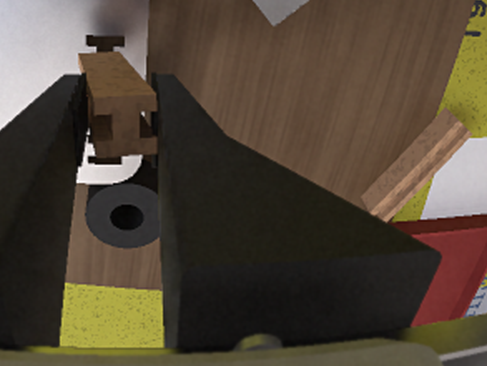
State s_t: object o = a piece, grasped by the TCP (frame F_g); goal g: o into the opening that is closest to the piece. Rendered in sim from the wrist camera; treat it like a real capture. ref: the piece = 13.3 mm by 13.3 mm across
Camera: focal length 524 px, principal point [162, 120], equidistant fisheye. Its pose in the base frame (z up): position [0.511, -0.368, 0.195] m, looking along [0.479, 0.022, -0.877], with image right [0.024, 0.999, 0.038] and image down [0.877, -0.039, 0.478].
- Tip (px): [99, 72]
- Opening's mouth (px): [105, 53]
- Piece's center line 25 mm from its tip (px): [107, 89]
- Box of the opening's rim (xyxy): [85, 35, 124, 71]
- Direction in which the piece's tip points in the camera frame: [-0.21, -0.27, 0.94]
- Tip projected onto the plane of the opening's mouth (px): [102, 52]

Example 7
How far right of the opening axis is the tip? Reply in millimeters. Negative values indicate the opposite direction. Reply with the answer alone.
-0.8

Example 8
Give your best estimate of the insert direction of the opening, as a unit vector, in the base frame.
[0.00, 0.00, -1.00]

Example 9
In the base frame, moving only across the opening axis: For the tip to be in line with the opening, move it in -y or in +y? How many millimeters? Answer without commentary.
+y, 0.7 mm

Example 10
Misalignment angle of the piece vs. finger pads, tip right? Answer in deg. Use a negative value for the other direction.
-10

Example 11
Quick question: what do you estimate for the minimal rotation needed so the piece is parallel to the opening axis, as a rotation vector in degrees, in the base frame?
[10, 12, 0]

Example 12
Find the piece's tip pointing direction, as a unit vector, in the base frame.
[0.21, -0.18, -0.96]

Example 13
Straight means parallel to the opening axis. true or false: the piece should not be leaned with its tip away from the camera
true

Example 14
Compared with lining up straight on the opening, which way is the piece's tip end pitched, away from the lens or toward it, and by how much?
Away from the lens, 14°

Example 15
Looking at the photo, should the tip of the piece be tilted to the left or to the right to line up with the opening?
To the right.

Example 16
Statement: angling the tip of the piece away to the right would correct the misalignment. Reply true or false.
true
